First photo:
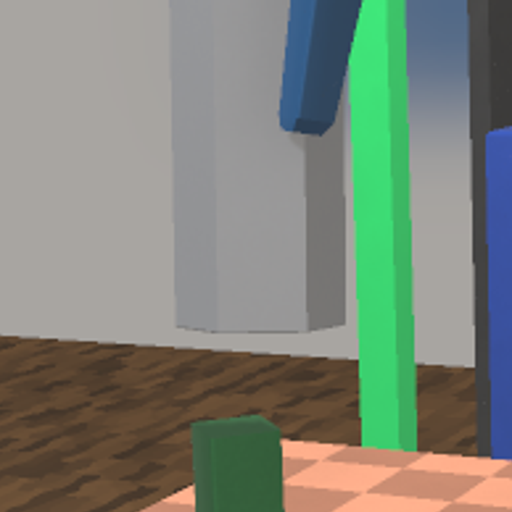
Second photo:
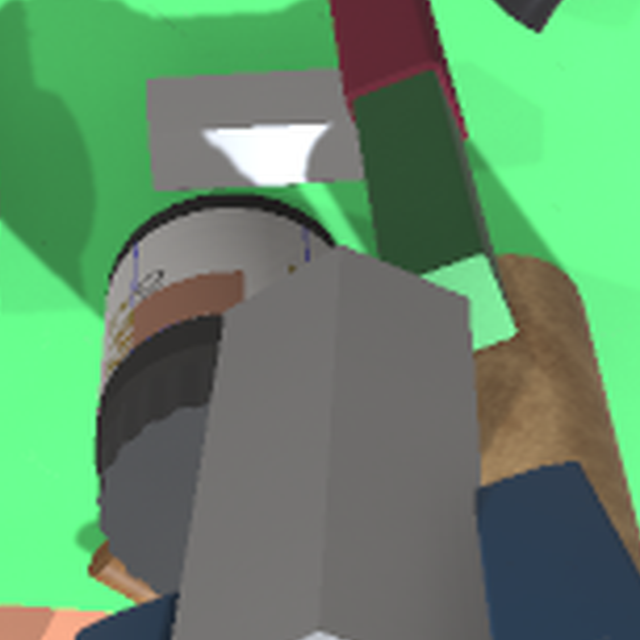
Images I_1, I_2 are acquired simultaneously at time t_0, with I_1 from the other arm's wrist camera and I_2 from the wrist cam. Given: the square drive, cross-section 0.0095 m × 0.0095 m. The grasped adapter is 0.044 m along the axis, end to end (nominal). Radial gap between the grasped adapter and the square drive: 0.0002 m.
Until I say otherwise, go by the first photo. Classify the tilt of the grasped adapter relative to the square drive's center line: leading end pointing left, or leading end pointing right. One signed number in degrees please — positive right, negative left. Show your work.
Leading end at (261, 326)
30 mm back along its center line: (257, 98)
If it were straight, that would be at (251, 99)
The difference has a component of 7.0 px right
At about 7.71 px/mm, that's 7.0 / 7.71 = 0.9 mm
Its tail end leans asin(0.9 / 30) = 2° that way, so its leading end points left
=> -2

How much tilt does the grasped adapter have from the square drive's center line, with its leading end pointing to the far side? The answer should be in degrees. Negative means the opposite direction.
-6

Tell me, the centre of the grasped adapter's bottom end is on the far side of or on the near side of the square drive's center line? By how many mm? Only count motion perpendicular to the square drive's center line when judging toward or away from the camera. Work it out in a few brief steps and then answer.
The first photo: leading end at (261, 326), square drive at (235, 426)
The second photo: leading end at (352, 360), square drive at (450, 312)
Let g be the gap along the axis, d the offset away from the first photo's camera, and s the offset to the right in the first photo
s ≈ 3.9 mm
In the first photo it looks 13.1 mm out along the axis: 0.97 g + 0.24 d = 13.1
In the second photo it looks -8.7 mm across the axis (right is positive): -0.99 d + 0.14 s = -8.7
Solving: g = 11.2 mm, d = 9.3 mm
=> Far side, 9.3 mm

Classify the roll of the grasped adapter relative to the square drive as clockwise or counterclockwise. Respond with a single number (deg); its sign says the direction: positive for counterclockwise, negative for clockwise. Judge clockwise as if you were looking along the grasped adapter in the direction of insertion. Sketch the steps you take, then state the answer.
Across its leading end, its midline runs from (196, 331) to (323, 322)
Matched to the square drive, that would run from (189, 329) to (330, 323)
So it's rolled about 13° counterclockwise
=> 13
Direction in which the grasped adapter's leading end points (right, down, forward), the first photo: [0.01, 1.00, 0.10]
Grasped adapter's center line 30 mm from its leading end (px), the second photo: (342, 611)
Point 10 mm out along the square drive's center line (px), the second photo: (465, 378)
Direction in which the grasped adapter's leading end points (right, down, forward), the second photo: [0.04, -0.54, 0.84]
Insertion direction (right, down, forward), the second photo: [-0.06, -0.55, 0.83]
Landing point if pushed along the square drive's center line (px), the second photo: (342, 286)
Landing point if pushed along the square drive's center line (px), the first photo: (264, 408)
